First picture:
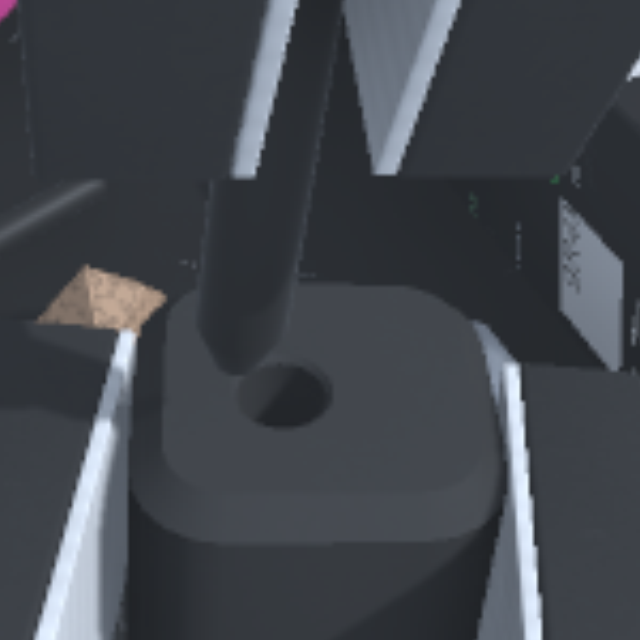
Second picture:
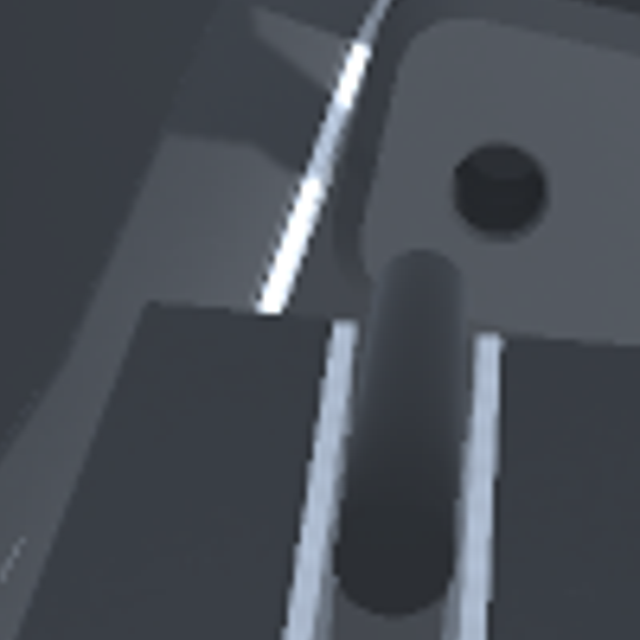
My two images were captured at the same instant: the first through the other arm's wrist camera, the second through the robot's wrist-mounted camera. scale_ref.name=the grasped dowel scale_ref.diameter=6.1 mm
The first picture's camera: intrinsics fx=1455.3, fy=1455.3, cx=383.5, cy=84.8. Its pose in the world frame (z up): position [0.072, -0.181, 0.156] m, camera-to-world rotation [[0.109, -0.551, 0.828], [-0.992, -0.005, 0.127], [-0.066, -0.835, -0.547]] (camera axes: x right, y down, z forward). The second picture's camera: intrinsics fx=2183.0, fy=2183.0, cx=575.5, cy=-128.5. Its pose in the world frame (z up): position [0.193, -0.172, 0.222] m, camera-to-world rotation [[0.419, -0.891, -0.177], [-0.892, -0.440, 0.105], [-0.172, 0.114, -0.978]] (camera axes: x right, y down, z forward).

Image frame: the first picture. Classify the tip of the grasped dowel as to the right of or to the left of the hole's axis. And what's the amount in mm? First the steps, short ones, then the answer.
Tip at (236, 358), hole at (281, 390)
Gap along the axis ≈ 7.0 mm
Pushed straight in, it lands at (231, 433)
Its miss has a component of 46.9 px left
Scale that way ≈ 14.34 px/mm
Offset = 46.9 / 14.34 = 3.3 mm
So: 3.3 mm left
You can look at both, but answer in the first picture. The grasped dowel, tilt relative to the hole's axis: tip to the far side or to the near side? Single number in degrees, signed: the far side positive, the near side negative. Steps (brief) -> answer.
If it were straight, the grasped dowel would be seen about 46° from end-on
It's seen about 43° from end-on
Its tail end leans 46 - 43 = 3° to the near side, so its tip points to the far side
So: 3
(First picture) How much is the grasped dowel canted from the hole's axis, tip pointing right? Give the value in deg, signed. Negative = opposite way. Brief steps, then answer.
Tip at (236, 358)
20 mm back along its center line: (270, 119)
If it were straight, that would be at (250, 107)
The difference has a component of 20.9 px right
At about 17.23 px/mm, that's 20.9 / 17.23 = 1.2 mm
Its tail end leans asin(1.2 / 20) = 3° that way, so its tip points left
So: -3
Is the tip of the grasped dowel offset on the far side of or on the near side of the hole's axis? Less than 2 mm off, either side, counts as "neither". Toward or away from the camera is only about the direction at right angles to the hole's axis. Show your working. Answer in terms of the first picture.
The first picture: tip at (236, 358), hole at (281, 390)
The second picture: tip at (423, 271), hole at (497, 191)
Let g be the gap along the axis, d the offset away from the first picture's camera, and s the offset to the right in the first picture
s ≈ -3.3 mm
In the first picture it looks 1.9 mm out along the axis: 0.71 g + 0.71 d + 0.02 s = 1.9
In the second picture it looks 5.8 mm out along the axis: 0.31 g - 0.94 d + 0.13 s = 5.8
Solving: g = 7.1 mm, d = -4.3 mm
So: Near side
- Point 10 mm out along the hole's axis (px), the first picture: (290, 283)
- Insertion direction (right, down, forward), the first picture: [-0.10, 0.83, 0.54]
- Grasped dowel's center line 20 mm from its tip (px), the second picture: (408, 417)
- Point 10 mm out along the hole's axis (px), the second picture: (488, 240)
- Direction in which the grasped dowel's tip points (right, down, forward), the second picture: [-0.03, -0.23, 0.97]
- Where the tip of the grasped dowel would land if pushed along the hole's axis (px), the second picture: (432, 235)
